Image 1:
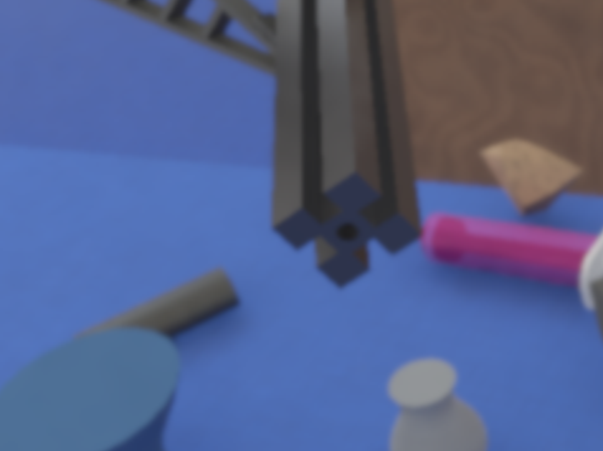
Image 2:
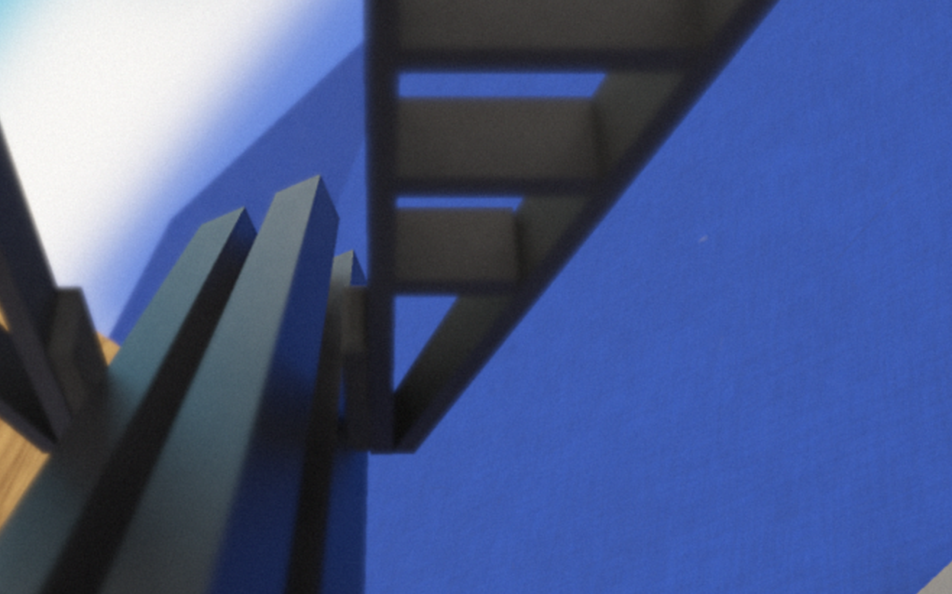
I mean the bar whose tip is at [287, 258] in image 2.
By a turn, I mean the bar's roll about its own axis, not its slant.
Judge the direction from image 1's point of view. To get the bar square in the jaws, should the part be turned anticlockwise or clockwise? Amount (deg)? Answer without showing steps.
22.9 deg anticlockwise
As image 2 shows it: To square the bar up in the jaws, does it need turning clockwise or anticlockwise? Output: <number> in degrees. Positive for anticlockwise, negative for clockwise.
-22.9
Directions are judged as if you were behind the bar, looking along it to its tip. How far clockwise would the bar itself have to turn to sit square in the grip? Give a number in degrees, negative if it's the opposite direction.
22.9
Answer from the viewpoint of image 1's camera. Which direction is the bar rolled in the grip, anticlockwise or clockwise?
clockwise
